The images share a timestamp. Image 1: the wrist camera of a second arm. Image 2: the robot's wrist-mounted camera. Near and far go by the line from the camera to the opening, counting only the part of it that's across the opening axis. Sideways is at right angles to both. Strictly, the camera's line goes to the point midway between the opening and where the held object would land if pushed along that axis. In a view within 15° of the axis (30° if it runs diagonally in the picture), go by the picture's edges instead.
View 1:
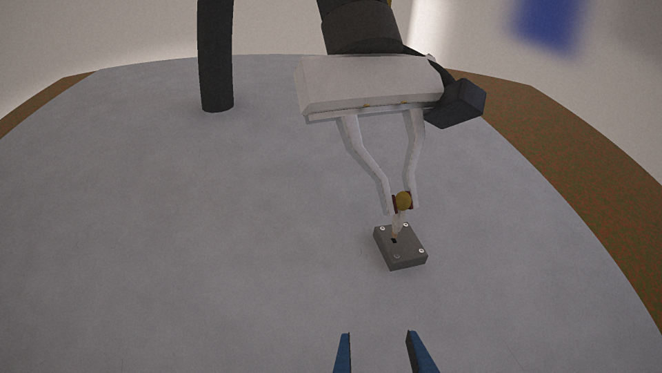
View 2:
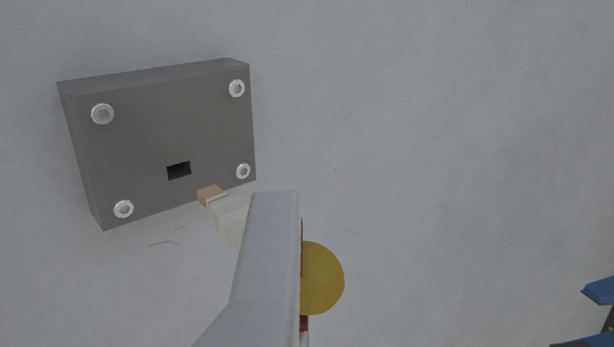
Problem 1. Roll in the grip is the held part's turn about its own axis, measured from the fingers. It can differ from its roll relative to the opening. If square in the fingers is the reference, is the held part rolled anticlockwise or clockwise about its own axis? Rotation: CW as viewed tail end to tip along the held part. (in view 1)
Clockwise

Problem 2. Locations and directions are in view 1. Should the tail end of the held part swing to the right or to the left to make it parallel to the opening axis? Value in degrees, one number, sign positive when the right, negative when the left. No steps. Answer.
1.5

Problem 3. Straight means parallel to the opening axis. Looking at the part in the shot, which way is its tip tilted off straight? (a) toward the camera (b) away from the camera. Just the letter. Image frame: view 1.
b

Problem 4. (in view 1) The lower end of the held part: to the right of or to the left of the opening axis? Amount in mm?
Left, 1.2 mm

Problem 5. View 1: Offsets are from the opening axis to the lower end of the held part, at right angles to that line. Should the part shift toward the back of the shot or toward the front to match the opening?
Toward the back

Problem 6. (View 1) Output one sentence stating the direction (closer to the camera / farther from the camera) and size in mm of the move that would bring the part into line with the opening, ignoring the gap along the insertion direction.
Move it 4.1 mm farther from the camera.

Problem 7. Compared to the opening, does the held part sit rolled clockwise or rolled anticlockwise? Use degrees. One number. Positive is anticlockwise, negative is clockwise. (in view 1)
2.4
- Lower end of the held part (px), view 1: (393, 236)
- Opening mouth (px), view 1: (393, 240)
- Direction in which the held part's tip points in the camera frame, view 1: [-0.04, 0.79, 0.61]
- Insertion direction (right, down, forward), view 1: [-0.08, 0.80, 0.59]
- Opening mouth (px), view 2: (179, 170)
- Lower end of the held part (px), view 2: (205, 191)
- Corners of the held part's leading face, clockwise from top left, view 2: (196, 190), (213, 184), (214, 192), (197, 199)
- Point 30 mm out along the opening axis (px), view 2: (237, 218)
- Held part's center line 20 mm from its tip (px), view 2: (247, 227)
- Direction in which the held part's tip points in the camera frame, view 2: [-0.63, -0.38, 0.67]
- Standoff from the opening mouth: 9.0 mm
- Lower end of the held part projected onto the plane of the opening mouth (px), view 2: (190, 178)
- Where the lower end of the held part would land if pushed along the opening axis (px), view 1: (391, 243)
